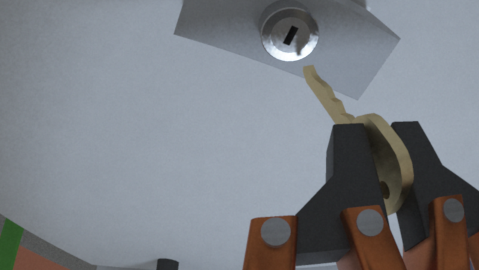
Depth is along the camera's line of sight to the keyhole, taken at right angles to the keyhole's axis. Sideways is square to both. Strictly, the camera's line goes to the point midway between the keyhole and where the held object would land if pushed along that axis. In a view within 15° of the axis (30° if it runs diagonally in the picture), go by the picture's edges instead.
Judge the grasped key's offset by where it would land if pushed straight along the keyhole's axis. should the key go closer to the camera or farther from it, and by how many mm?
closer to the camera, 8.9 mm

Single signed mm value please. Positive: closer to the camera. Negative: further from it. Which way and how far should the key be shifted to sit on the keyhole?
8.9

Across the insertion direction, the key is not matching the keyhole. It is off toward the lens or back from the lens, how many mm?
Back from the lens, 8.9 mm.

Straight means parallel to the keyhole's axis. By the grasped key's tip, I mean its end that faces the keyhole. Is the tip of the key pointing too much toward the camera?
Yes

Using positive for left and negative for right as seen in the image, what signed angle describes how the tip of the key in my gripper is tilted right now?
10.2°

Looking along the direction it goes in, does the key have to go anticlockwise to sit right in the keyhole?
No
